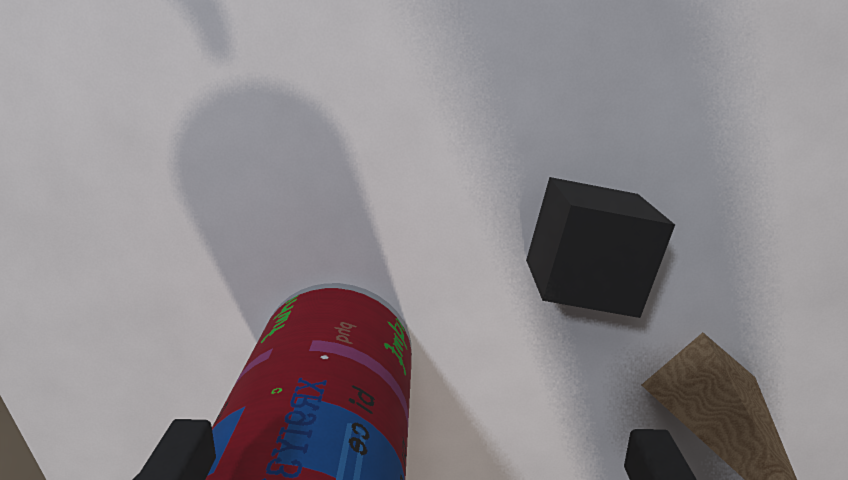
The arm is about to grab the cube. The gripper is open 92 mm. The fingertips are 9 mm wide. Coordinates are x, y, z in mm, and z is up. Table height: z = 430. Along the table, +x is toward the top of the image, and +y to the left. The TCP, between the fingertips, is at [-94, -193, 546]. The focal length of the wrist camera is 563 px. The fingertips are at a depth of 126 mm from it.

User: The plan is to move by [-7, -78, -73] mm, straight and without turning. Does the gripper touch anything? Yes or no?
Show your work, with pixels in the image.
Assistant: Path of the gripper's tip: [420, 443] to [646, 313]
Height above the table: 116 mm to 43 mm
Nothing is in the way.
Answer: No
